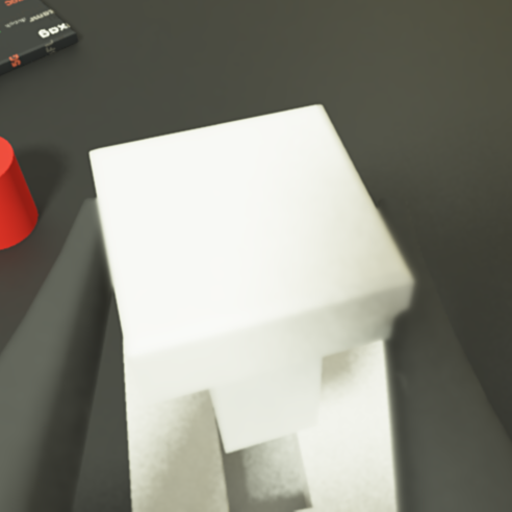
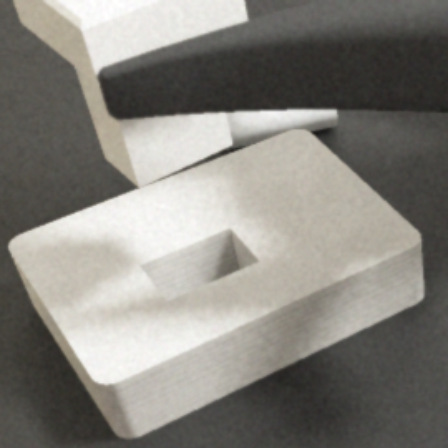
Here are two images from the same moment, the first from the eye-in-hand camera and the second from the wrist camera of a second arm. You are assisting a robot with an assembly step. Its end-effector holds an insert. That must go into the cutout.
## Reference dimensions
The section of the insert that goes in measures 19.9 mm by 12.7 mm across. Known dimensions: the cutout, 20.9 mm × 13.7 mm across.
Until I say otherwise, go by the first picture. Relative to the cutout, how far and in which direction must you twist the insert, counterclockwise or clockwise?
Twist it 6° clockwise.
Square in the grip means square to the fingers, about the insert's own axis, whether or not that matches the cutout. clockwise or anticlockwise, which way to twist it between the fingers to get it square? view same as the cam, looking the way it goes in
clockwise
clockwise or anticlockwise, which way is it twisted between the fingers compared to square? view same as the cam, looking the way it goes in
anticlockwise
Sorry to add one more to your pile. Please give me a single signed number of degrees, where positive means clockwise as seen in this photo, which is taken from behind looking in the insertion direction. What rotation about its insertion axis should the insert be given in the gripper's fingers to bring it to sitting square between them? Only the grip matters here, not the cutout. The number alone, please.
18
